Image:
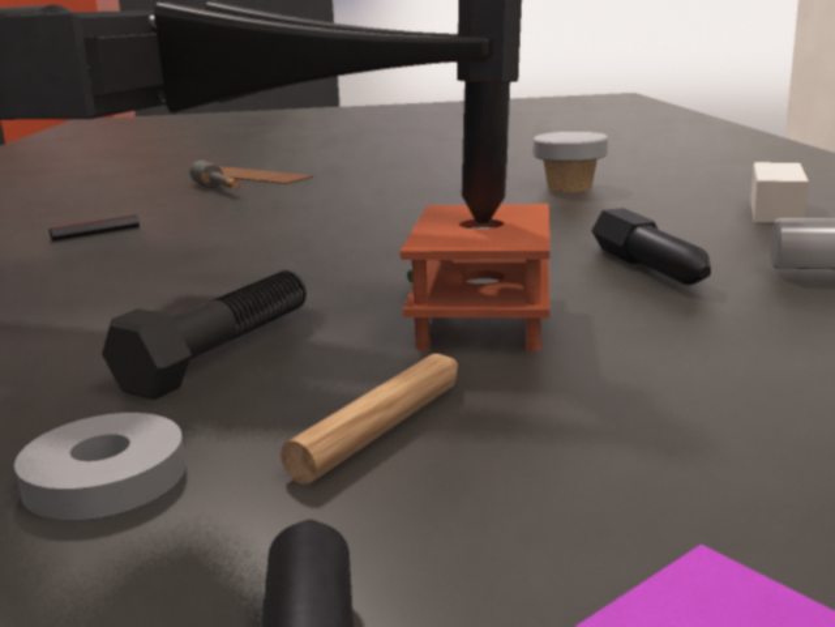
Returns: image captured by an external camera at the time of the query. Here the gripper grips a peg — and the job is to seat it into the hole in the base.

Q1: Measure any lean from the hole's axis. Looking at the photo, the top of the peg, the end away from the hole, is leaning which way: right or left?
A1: right
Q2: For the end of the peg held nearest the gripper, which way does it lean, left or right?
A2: right
